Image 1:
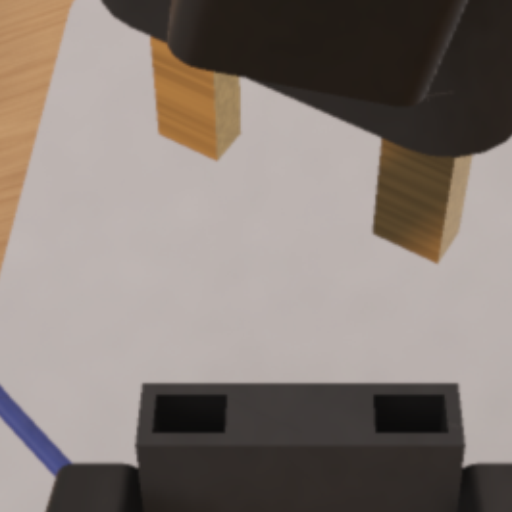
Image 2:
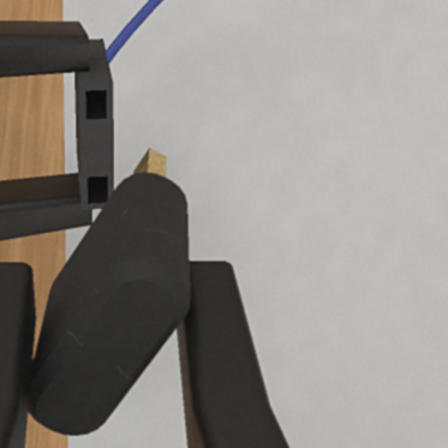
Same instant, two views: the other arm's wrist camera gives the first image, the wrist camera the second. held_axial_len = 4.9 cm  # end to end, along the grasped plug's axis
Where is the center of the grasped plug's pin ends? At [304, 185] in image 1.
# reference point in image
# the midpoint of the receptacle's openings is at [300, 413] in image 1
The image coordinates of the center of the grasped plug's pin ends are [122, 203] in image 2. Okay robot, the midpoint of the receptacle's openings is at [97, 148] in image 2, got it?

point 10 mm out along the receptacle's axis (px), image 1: [300, 346]
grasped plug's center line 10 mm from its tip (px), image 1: [307, 107]
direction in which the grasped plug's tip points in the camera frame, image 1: [-0.02, 0.63, 0.78]
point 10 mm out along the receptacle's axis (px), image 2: [99, 166]
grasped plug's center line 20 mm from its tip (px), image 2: [116, 257]
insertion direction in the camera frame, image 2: [-0.08, -0.35, 0.93]
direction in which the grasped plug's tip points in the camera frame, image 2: [0.06, -0.37, 0.93]
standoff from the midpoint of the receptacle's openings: 27.1 mm
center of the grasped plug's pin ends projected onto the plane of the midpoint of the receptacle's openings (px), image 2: [112, 149]
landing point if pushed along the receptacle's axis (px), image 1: [303, 385]
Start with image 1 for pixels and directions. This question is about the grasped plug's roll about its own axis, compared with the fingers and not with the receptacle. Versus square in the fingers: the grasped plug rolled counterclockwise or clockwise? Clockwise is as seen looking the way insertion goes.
clockwise
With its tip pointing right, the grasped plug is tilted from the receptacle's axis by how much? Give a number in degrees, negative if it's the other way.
-1
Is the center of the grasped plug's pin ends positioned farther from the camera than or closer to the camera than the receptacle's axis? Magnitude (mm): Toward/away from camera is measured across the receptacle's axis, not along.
3.7 mm farther
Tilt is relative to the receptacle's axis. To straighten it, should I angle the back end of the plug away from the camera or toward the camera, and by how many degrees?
Away from the camera, 8 degrees
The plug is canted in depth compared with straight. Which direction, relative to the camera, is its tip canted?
Away from the camera
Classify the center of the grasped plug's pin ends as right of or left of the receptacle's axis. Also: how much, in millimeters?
0.4 mm right
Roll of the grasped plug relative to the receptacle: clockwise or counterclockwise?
clockwise
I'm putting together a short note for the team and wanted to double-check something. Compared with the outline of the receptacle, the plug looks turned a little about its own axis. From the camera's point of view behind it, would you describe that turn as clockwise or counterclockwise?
Clockwise
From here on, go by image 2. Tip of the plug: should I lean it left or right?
Left.
